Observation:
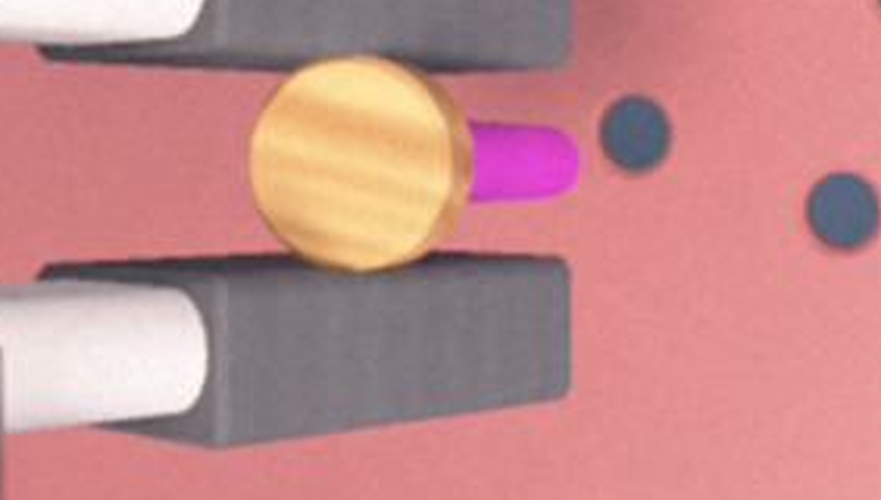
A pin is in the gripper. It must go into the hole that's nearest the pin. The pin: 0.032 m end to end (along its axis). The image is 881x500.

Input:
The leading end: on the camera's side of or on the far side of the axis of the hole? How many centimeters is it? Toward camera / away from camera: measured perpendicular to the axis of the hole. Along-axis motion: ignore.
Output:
Far side, 0.1 cm
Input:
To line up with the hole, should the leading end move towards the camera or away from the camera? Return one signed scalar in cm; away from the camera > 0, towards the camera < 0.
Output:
-0.1
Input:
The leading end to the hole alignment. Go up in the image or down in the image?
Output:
Up
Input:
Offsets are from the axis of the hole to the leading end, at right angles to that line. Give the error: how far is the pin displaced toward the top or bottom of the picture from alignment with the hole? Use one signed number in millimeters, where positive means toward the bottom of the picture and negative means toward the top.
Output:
+1 mm
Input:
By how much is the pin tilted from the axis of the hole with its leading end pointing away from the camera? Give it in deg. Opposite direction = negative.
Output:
4.3
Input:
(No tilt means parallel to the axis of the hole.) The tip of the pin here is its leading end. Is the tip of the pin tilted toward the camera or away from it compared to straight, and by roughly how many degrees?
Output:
Away from the camera, 4.3°
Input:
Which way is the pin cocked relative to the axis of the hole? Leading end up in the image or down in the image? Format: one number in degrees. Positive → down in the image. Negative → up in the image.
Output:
3.0
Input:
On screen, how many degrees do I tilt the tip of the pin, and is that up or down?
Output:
3.0°, up
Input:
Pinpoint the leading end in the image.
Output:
(545, 162)
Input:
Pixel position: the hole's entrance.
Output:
(630, 133)
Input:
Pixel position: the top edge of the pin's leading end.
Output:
(540, 125)
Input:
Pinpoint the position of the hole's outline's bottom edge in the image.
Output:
(636, 171)
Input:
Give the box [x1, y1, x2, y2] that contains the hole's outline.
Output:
[594, 94, 667, 171]
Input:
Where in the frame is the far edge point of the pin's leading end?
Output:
(510, 166)
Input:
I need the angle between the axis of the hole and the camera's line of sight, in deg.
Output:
21.4°
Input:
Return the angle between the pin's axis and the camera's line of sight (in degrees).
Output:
20.1°
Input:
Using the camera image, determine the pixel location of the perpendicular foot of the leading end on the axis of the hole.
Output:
(557, 142)
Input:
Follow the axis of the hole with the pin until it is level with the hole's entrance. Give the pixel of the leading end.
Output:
(619, 151)
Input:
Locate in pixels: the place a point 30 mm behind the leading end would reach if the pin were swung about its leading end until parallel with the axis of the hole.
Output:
(331, 193)
